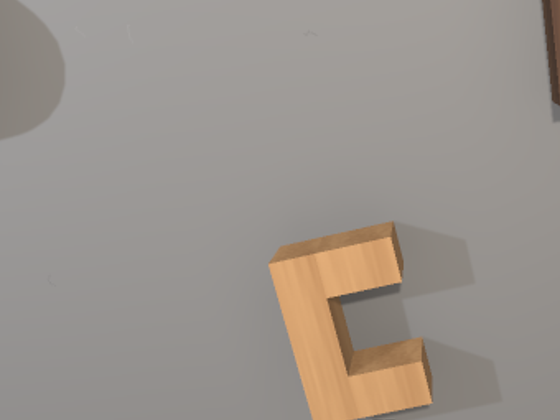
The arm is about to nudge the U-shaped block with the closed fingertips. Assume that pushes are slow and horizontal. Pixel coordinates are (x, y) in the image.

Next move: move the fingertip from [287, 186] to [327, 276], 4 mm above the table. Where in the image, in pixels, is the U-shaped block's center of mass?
[345, 325]

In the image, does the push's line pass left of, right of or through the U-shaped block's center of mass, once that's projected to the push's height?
Through it

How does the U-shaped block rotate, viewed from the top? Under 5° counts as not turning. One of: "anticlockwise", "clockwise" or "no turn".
no turn
